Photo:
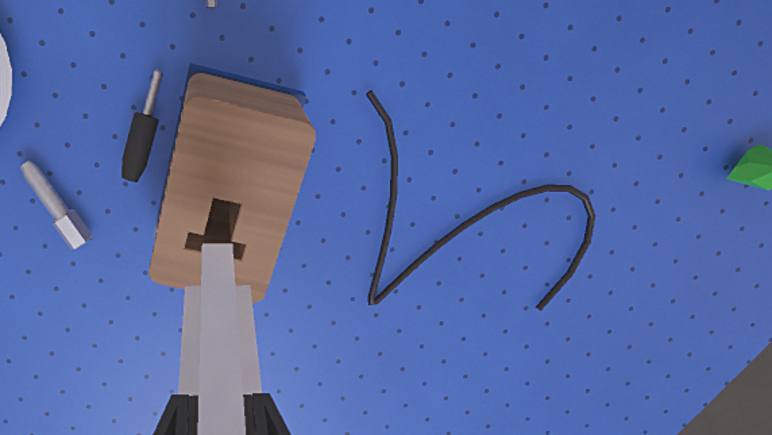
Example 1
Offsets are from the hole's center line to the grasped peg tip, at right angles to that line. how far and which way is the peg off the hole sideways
1.1 mm left

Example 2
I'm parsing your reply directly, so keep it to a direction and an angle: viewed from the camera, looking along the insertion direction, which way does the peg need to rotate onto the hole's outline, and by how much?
clockwise 14°

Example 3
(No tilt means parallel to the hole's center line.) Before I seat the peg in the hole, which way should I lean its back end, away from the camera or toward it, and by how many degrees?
Toward the camera, by 2 degrees.

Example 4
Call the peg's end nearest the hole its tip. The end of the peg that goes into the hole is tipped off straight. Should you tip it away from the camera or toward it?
away

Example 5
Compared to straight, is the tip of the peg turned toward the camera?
Yes
